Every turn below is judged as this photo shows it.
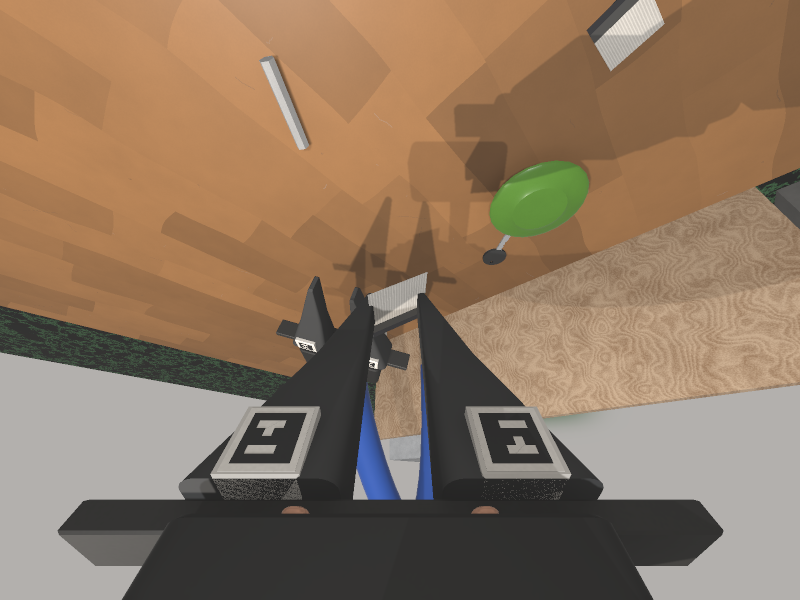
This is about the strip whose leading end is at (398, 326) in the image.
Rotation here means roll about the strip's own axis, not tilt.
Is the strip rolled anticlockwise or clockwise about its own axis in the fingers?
anticlockwise
